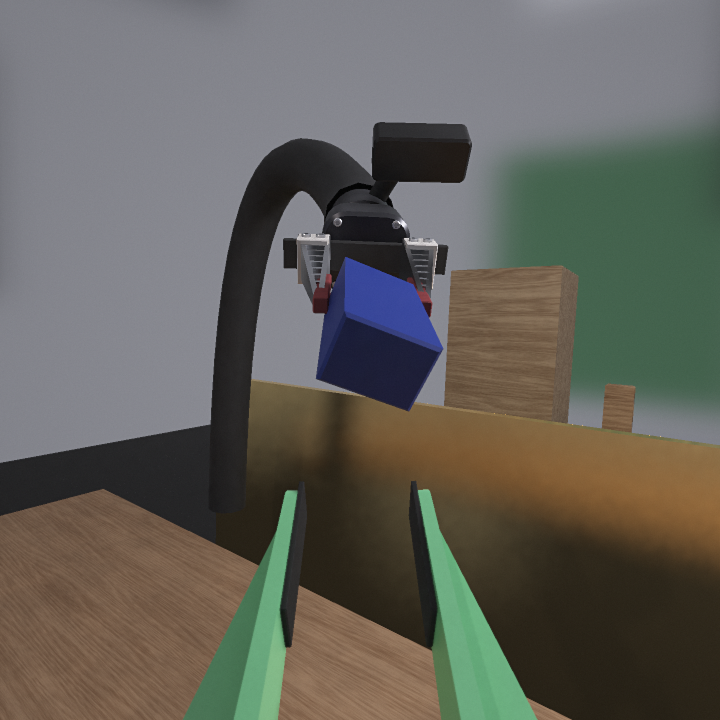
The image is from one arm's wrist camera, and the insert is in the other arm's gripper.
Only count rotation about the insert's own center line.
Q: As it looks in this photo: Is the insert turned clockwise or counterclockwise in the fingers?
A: Clockwise
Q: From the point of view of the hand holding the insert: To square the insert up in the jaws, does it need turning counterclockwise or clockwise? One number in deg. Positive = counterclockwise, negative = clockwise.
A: -20
